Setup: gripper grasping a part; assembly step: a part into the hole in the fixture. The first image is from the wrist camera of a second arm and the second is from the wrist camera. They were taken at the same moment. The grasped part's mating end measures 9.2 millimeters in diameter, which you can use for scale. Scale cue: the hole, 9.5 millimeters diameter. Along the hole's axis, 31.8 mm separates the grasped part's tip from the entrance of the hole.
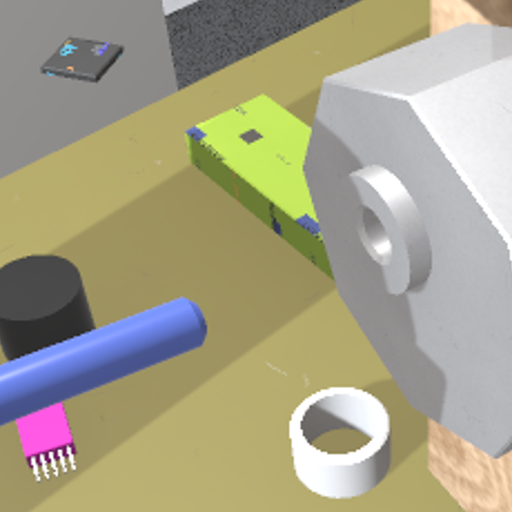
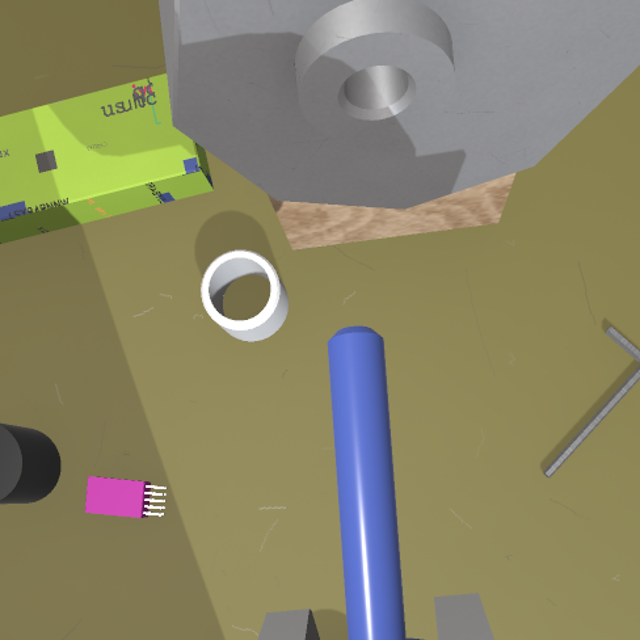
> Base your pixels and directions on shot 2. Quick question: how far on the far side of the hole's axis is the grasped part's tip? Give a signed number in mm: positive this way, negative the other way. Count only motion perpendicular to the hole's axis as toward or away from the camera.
9
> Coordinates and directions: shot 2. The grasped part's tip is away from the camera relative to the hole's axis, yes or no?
yes
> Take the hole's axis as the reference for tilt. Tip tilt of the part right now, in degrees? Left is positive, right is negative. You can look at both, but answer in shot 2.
-2°
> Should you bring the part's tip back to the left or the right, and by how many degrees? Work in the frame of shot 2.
The left, 2°
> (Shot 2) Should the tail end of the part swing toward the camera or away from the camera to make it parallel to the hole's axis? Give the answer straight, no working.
away
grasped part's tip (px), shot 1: (199, 318)
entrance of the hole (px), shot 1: (373, 235)
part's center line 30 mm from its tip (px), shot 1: (32, 383)
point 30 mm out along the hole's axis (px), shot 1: (223, 304)
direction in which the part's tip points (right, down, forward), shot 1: [0.83, -0.35, 0.43]
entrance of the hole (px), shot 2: (377, 94)
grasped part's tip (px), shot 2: (354, 332)
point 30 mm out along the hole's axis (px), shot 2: (399, 298)
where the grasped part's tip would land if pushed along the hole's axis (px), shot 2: (333, 137)
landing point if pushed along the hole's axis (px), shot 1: (352, 248)
